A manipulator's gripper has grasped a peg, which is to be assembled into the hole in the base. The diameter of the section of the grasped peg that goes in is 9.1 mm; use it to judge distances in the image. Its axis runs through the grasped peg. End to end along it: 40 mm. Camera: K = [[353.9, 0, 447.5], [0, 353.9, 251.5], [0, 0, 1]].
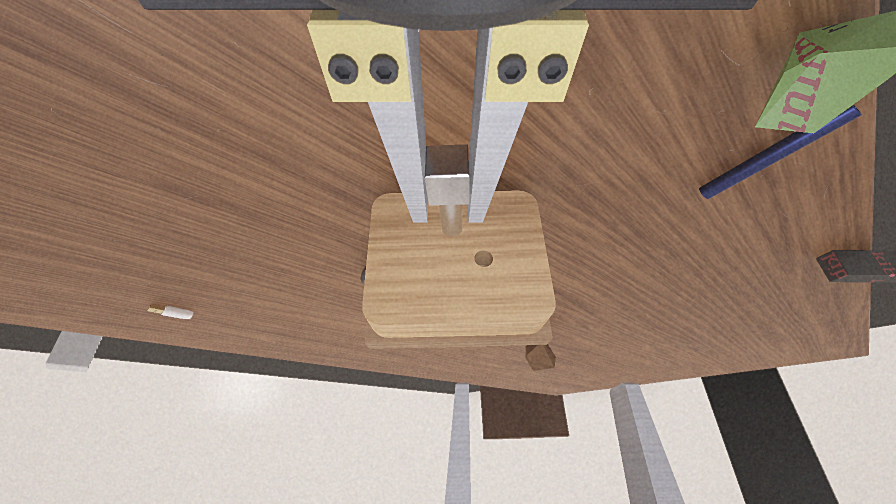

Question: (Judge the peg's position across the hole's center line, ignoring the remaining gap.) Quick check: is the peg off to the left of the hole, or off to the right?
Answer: It's off to the left.
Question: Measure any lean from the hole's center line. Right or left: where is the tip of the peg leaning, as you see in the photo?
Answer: right
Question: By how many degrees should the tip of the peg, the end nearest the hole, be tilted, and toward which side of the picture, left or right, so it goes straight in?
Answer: 3° to the left
